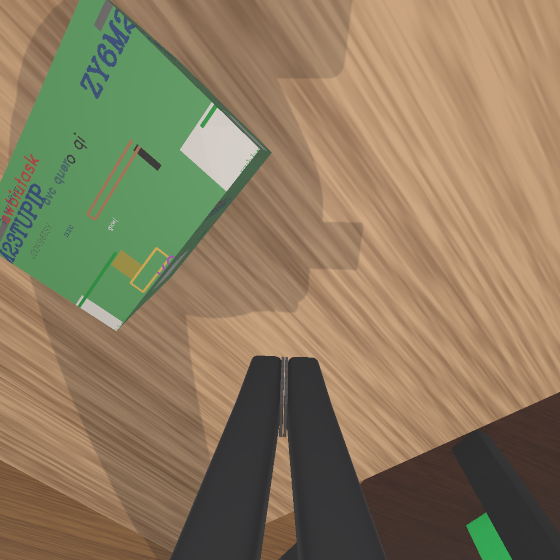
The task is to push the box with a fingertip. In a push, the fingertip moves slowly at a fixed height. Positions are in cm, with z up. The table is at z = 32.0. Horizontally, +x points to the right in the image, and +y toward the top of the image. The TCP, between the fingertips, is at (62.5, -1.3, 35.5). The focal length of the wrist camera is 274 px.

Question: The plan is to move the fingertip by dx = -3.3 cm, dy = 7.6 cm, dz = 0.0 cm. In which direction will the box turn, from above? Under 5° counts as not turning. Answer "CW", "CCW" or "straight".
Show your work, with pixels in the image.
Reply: The push goes from (284, 372) to (122, 76).
In the image, it goes mostly up.
The center of mass is at (148, 189). Projected to the push's height, it's at (118, 195).
The push's line passes right of the center of mass.
Pushing up, right of the center of mass, turns it counterclockwise.
Answer: CCW

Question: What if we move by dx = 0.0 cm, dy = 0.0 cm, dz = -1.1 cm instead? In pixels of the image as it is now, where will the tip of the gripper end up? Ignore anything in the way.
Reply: (285, 349)

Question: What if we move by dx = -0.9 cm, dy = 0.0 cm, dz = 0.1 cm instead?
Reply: (256, 373)

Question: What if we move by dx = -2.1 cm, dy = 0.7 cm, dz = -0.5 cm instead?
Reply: (217, 344)
